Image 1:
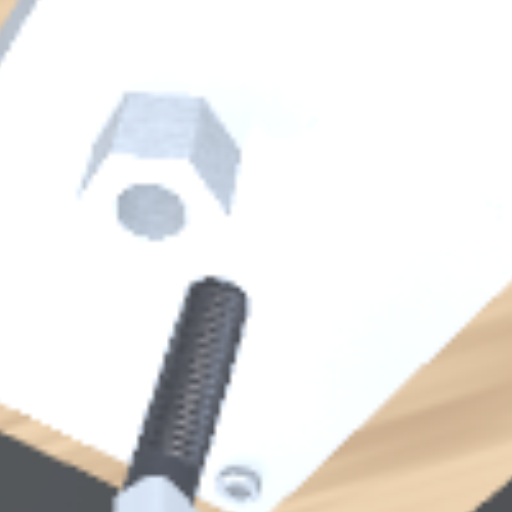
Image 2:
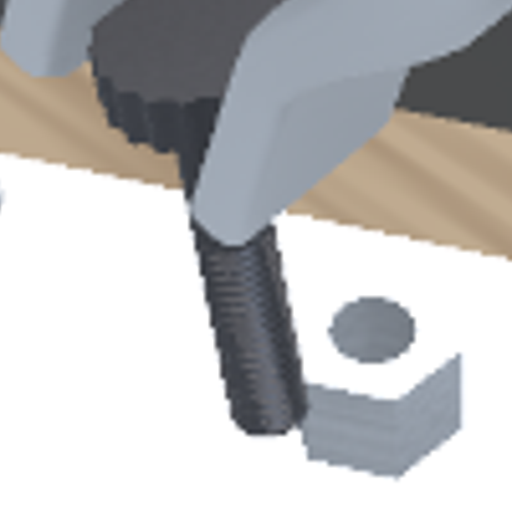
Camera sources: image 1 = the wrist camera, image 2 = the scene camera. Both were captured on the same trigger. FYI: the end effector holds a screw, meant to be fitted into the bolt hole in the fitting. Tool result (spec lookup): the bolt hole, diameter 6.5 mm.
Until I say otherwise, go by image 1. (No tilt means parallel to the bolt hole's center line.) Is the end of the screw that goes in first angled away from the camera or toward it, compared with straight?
toward
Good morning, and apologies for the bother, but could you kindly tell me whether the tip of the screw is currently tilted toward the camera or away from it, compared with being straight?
Toward
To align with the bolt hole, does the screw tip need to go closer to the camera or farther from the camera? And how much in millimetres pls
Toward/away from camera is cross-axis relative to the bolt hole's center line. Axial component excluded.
8.0 mm closer
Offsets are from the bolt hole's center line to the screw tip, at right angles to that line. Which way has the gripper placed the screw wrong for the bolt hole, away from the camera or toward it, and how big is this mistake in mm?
Away from the camera, 8.0 mm.
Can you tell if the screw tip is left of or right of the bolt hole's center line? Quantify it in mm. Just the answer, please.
7.4 mm right
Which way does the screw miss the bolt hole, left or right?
right
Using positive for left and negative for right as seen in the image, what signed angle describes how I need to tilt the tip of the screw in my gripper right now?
5°
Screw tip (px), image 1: (218, 298)
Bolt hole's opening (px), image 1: (150, 211)
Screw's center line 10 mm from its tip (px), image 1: (191, 385)
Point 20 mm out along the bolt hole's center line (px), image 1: (108, 382)
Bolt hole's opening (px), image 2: (372, 330)
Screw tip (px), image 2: (270, 410)
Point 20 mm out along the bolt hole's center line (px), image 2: (368, 147)
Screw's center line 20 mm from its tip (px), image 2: (229, 212)
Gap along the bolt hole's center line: 0.5 mm
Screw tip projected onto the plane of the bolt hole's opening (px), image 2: (270, 415)
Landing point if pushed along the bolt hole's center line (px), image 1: (219, 294)
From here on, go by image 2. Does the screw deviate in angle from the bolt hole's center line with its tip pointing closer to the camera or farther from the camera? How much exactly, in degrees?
5 degrees closer
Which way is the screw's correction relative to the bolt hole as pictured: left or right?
Right
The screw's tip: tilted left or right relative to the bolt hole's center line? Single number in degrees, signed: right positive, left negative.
6
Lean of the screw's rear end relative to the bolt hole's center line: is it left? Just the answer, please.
Yes
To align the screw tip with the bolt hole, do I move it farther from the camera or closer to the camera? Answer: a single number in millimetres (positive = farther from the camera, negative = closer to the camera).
7.7
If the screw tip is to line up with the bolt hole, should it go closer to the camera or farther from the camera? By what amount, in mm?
7.7 mm farther
